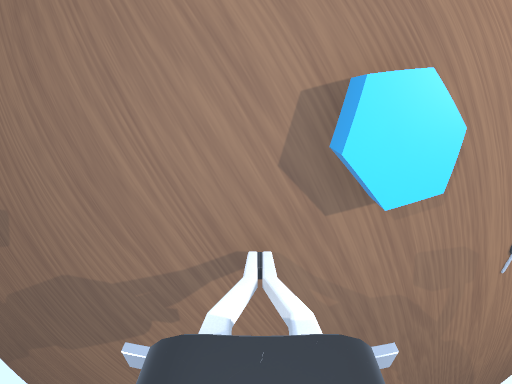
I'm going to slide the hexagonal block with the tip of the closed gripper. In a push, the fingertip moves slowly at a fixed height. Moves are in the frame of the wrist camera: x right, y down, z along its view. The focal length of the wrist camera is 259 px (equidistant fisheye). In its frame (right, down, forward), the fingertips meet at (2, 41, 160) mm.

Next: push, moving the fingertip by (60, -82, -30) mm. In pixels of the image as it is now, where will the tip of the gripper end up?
(368, 118)

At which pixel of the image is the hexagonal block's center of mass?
(402, 135)

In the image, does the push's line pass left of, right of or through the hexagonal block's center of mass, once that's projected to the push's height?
Left of it

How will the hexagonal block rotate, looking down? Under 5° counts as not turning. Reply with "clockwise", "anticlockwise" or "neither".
clockwise
